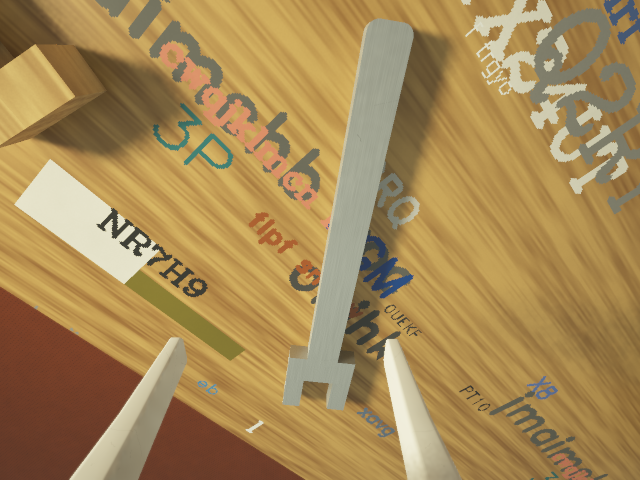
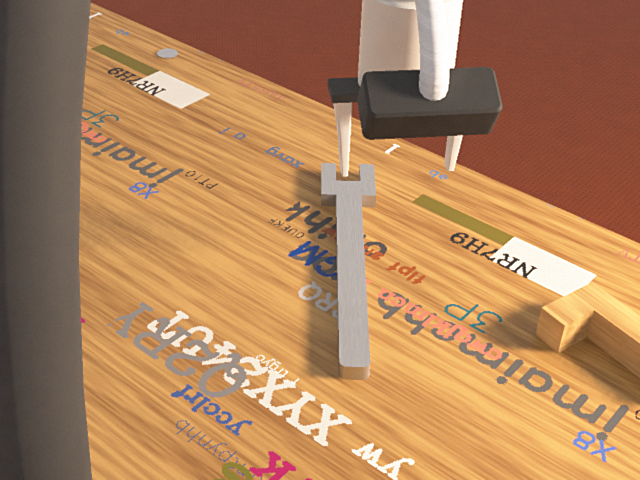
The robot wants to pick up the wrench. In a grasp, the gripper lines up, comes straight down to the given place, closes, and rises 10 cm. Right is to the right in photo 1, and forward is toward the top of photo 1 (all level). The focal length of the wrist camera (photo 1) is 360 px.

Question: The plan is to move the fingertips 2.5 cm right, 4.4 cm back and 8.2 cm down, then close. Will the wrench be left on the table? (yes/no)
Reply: no
